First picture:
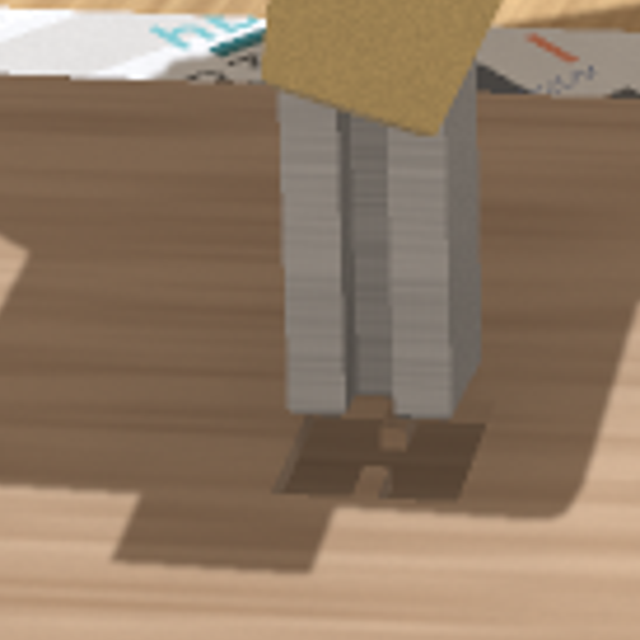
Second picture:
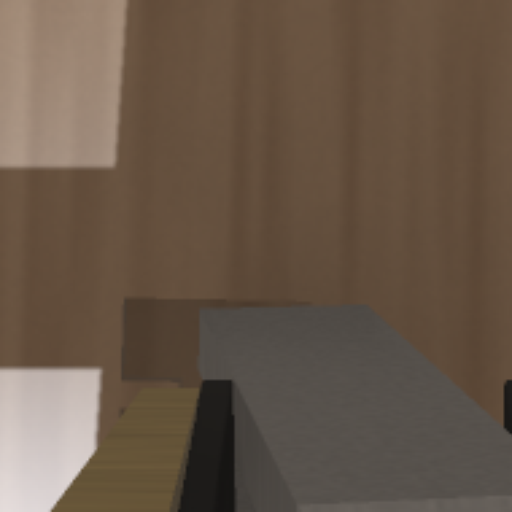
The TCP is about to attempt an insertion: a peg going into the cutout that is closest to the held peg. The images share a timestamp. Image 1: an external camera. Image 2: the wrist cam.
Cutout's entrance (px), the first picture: (384, 447)
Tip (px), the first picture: (386, 389)
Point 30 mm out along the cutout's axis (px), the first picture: (360, 144)
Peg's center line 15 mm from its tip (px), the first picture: (382, 229)
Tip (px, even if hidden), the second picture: (282, 391)
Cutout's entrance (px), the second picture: (215, 396)
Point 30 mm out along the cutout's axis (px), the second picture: (177, 482)
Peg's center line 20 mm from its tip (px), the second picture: (315, 446)
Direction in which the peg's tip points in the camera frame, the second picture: [-0.17, 0.09, 0.98]
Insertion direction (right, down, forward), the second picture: [0.00, 0.10, 0.99]
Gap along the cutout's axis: 2.3 mm
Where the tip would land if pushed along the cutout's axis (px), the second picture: (283, 386)
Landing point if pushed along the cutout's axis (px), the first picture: (388, 412)
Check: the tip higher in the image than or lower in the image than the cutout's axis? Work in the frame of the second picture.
Higher
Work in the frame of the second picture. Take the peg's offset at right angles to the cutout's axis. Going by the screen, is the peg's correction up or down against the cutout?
The correction is down on the screen.
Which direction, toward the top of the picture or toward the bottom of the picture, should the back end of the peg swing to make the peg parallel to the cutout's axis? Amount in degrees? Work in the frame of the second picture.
0°
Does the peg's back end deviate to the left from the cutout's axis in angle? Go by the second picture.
No
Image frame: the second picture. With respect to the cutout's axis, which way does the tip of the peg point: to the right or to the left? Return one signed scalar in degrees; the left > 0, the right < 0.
10
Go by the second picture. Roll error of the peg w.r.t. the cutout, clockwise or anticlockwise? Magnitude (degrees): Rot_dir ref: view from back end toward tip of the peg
1° anticlockwise
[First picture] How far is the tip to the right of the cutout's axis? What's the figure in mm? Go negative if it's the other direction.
0.6
